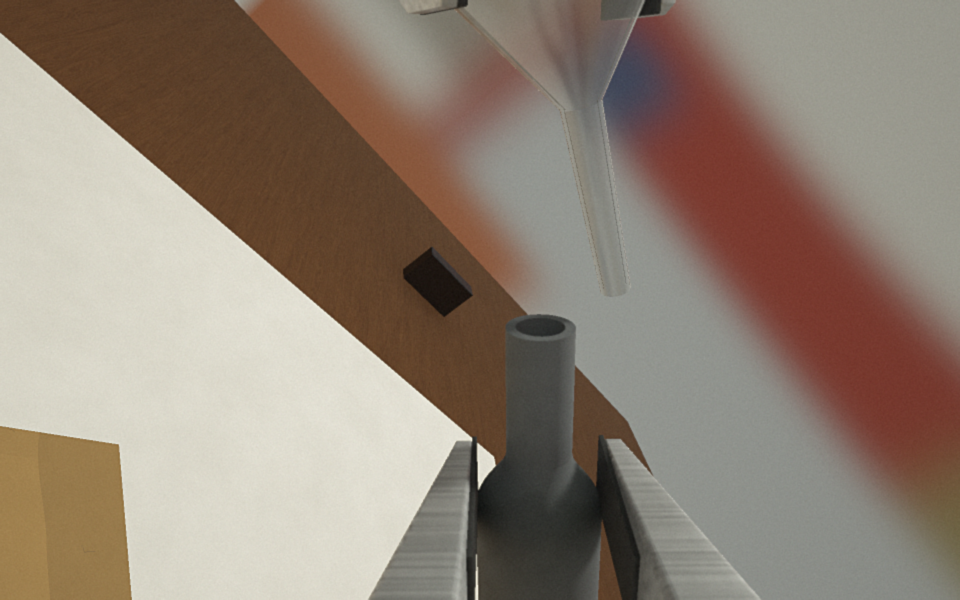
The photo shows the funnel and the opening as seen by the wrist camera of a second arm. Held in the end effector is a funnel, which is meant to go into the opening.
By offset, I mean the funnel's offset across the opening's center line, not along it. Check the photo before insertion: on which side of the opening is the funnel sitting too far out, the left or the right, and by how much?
The right, 15.2 mm

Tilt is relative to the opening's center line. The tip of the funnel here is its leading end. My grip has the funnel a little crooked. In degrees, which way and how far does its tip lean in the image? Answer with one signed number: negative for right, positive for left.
-12°

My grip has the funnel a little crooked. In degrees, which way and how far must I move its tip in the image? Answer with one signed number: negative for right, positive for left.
12°

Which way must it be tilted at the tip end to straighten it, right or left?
left

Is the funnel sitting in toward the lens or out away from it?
out

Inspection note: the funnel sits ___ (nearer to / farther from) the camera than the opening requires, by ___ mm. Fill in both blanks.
Farther from, 13.6 mm

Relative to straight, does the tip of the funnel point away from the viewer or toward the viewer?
away

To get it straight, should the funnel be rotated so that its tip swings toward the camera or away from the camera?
Toward the camera

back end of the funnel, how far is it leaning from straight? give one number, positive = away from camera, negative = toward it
-9°
